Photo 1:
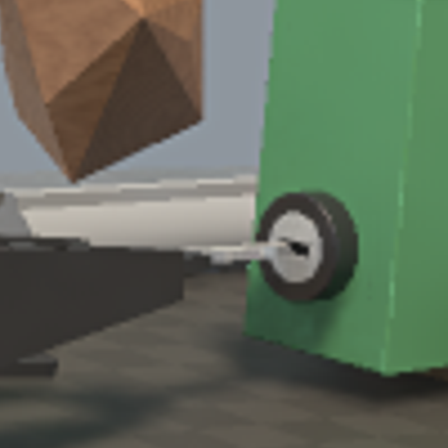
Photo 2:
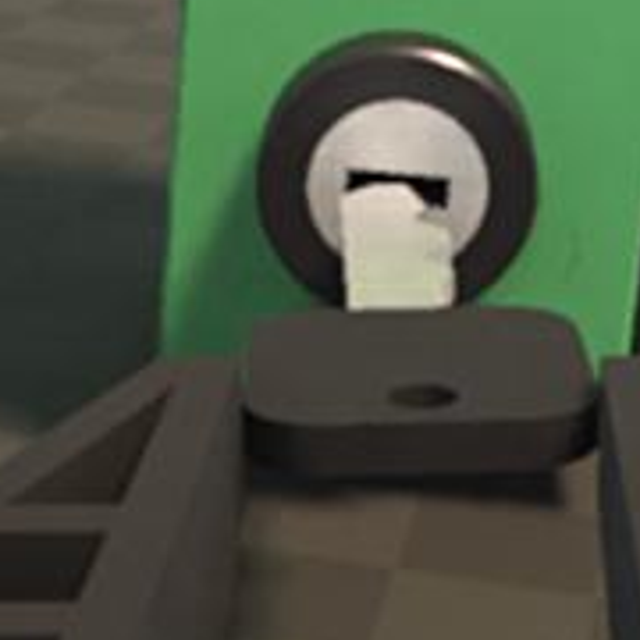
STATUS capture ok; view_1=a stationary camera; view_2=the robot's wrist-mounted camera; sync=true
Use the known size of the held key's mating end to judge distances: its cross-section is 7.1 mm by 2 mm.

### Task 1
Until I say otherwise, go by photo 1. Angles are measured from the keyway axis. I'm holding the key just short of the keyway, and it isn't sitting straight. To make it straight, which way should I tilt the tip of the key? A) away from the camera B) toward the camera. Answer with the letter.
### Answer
B

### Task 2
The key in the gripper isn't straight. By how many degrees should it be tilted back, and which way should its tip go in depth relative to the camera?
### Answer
3°, tip toward the camera

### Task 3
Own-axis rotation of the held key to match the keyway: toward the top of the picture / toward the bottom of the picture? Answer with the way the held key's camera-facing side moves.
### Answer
Down

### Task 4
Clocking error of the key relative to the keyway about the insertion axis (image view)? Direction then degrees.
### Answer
CCW 6 deg

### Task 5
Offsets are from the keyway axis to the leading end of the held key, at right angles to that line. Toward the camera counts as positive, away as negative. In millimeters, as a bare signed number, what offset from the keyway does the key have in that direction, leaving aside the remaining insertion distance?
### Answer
-0.6

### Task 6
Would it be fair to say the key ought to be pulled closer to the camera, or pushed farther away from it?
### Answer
pulled
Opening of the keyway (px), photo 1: x=294, y=247
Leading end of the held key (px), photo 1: x=287, y=249
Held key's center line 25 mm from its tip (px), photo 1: x=200, y=256
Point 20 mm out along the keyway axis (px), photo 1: x=222, y=254
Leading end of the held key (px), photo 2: x=389, y=197
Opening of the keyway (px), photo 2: x=397, y=188
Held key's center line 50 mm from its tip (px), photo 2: x=426, y=447
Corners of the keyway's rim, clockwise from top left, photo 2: x=347, y=167, x=451, y=177, x=447, y=209, x=344, y=199
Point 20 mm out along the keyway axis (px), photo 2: x=397, y=272
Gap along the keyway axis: 1.5 mm
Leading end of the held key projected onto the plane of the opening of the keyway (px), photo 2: x=389, y=191
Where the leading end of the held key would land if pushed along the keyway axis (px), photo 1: x=292, y=248

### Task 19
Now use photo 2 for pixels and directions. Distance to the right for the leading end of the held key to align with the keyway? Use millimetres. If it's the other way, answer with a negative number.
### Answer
0.6

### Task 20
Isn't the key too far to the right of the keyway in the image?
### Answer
No
